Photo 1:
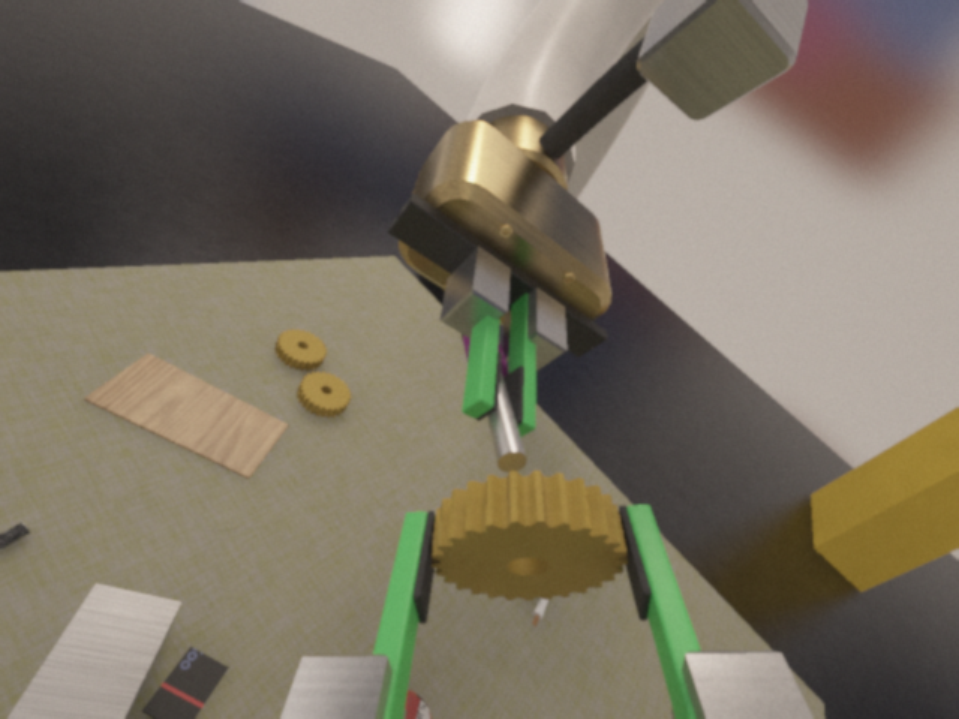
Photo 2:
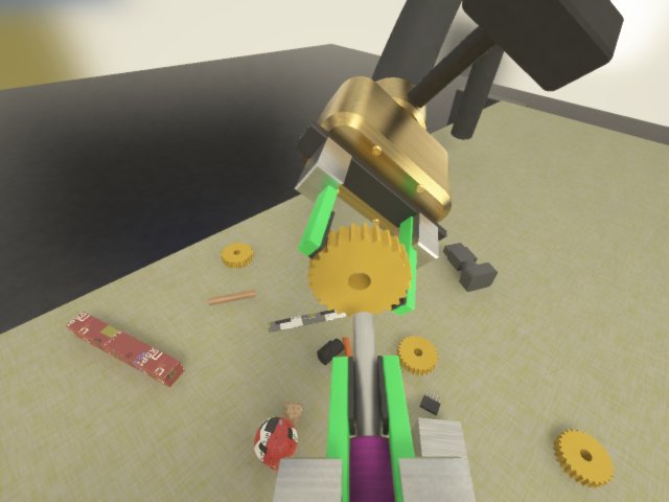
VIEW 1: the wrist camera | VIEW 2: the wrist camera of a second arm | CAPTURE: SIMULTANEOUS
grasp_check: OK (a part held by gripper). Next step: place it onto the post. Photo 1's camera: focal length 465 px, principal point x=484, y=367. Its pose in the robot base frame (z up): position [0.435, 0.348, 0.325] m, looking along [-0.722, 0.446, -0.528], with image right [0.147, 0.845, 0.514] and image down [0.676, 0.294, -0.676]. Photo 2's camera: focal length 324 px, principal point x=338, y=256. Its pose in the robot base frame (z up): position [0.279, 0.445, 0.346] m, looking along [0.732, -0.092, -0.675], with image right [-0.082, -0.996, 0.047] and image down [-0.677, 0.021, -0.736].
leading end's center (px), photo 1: x=525, y=520
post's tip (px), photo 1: x=512, y=462
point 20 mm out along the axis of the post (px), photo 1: x=527, y=519
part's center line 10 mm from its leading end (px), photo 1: x=527, y=558
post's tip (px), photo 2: x=363, y=317
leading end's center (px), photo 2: x=359, y=281
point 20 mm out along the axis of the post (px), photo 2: x=361, y=277
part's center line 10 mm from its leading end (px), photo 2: x=358, y=267
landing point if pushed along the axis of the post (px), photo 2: x=360, y=319
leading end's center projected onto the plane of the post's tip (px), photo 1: x=512, y=466

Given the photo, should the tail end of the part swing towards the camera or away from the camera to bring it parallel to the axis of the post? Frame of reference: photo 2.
towards

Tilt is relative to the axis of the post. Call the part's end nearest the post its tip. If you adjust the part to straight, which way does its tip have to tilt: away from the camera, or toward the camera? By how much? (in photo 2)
Away from the camera, 14 degrees

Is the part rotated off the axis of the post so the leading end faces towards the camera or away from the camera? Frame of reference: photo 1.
towards
